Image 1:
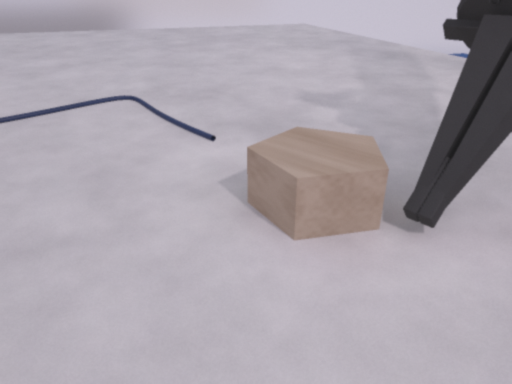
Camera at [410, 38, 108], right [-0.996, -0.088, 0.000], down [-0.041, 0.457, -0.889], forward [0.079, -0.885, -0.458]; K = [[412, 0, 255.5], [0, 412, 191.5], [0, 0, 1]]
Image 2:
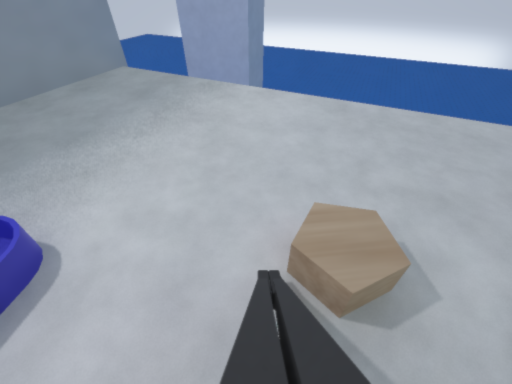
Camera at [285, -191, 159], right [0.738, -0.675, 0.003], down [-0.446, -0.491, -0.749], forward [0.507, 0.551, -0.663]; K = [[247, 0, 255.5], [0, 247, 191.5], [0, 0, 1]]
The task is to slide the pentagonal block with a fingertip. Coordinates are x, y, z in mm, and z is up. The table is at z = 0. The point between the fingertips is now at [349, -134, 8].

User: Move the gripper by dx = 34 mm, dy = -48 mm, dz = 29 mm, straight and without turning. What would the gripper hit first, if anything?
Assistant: The pentagonal block
